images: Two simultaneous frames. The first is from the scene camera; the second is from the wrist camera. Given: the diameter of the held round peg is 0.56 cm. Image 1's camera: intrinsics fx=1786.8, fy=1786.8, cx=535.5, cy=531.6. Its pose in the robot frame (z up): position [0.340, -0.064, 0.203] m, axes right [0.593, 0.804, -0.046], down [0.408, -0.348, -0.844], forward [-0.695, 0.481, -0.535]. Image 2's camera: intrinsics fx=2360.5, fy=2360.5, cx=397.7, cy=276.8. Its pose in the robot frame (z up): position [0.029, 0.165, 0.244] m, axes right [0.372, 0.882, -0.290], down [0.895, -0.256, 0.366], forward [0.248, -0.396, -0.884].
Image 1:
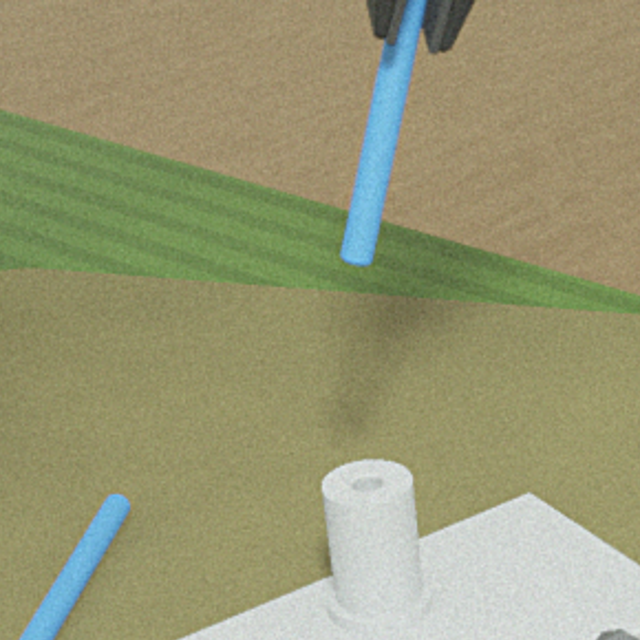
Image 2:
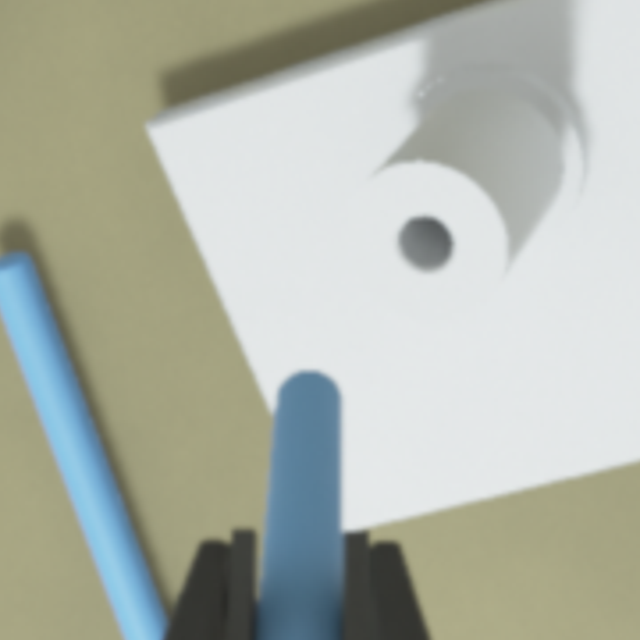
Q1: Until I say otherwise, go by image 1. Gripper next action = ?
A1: Swing the held round peg's rear end 17.3° left and 7.9° closer to the camera, pivoting on its tip. Shift the held round peg 2.3 mm left and 3.1 mm closer to the camera. Then slide it straight in.

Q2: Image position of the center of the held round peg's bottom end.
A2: (355, 262)

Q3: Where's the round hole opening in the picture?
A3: (367, 482)

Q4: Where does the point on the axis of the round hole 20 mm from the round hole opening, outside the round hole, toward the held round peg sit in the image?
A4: (356, 388)

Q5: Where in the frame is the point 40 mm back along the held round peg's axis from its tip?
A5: (402, 34)

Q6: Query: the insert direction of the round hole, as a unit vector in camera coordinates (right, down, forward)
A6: [0.05, 0.84, 0.53]

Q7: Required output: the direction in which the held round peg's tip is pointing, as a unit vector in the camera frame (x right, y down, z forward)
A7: [-0.23, 0.90, 0.37]

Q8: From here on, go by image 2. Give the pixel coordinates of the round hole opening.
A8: (425, 243)

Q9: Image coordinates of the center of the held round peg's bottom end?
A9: (309, 398)

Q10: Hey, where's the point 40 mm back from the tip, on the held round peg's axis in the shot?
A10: (300, 600)

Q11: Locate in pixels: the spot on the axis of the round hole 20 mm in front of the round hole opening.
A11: (364, 319)

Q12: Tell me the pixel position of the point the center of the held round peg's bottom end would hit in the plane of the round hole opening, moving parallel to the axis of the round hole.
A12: (450, 219)

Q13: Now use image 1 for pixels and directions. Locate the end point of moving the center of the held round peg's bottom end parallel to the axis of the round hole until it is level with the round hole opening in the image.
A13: (378, 473)
